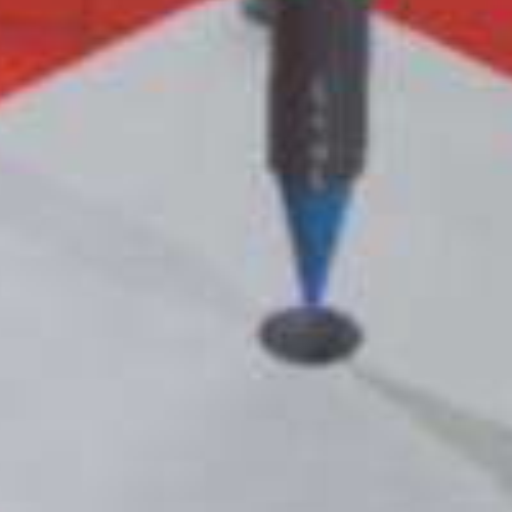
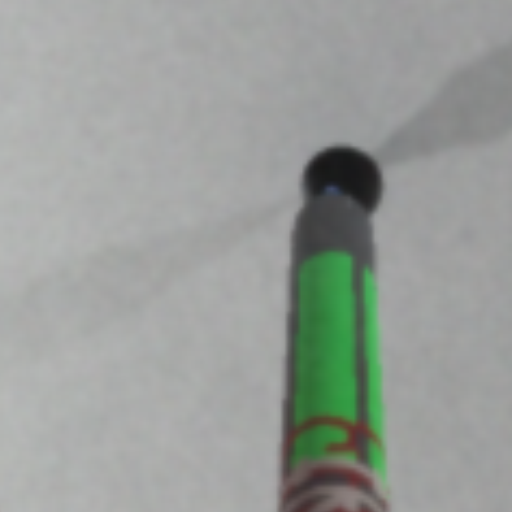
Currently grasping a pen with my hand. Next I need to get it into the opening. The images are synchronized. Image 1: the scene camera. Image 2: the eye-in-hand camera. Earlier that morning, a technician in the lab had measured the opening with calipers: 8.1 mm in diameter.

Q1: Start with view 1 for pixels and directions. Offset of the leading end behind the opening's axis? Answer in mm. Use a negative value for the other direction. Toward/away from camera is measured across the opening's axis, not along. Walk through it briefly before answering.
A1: View 1: leading end at [312, 314], opening at [310, 335]
View 2: leading end at [332, 191], opening at [341, 187]
Let g be the gap along the axis, d the offset away from view 1's camera, and s the offset to the right in view 1
s ≈ 0.1 mm
In view 1 it looks 1.5 mm out along the axis: 0.83 g + 0.56 d = 1.5
In view 2 it looks -0.9 mm across the axis (right is positive): 0.91 d - 0.4 s = -0.9
Solving: g = 2.4 mm, d = -0.9 mm
So: -0.9
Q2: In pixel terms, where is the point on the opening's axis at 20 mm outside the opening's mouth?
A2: [319, 107]
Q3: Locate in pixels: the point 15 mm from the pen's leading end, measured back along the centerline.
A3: [316, 144]
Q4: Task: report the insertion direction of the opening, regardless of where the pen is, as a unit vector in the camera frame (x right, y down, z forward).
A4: [-0.04, 0.91, 0.41]
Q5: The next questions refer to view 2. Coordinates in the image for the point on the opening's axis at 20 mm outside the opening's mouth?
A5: [342, 255]
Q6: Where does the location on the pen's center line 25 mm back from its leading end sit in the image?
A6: [332, 276]
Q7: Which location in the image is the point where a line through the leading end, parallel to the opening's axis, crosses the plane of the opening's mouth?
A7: [332, 183]
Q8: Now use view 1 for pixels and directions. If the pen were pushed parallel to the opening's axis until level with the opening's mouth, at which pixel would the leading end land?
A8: [311, 342]
